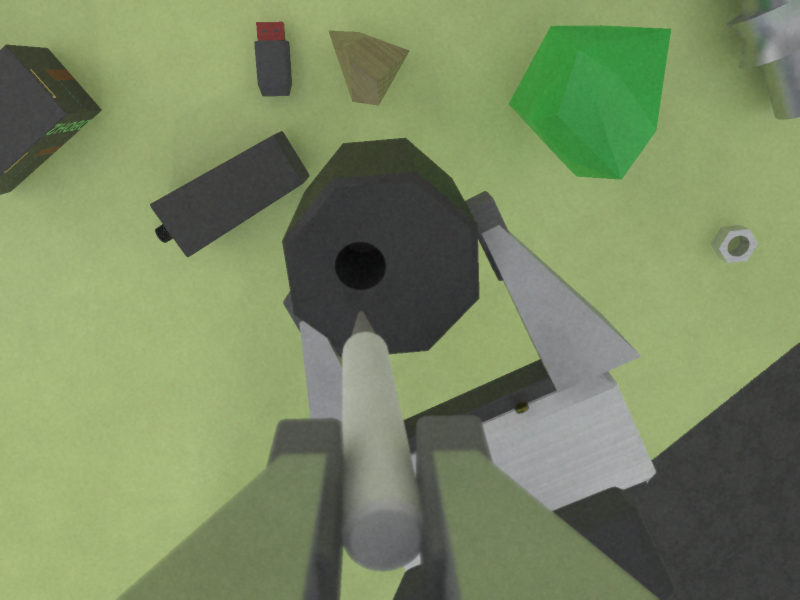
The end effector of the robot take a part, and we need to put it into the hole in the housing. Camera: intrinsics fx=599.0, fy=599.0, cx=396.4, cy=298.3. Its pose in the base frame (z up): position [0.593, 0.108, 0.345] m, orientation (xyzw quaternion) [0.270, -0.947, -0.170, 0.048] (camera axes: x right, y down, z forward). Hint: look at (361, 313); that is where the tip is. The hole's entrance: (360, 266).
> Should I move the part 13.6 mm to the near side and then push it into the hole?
No. Tilt the part's back end 2 degrees left and 9 degrees to the far side, pivoting on its tip. Then make that move, and guide it straight in.

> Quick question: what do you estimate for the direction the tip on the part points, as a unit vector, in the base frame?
[0.02, 0.13, -0.99]

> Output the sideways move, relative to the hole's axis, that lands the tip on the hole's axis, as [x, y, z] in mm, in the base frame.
[7.1, -11.6, 0.8]

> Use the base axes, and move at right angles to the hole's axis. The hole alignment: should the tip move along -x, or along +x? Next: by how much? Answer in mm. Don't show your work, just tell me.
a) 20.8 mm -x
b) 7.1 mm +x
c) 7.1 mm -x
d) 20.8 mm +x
b

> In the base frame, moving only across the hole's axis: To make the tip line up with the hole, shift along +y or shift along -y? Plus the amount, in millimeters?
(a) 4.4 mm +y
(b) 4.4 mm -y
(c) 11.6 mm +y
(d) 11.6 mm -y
d
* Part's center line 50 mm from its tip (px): (368, 378)
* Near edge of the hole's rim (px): (361, 241)
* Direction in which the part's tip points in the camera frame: [-0.09, -0.25, 0.97]
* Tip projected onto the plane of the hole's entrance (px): (361, 310)
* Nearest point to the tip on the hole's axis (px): (360, 269)
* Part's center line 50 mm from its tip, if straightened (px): (356, 413)
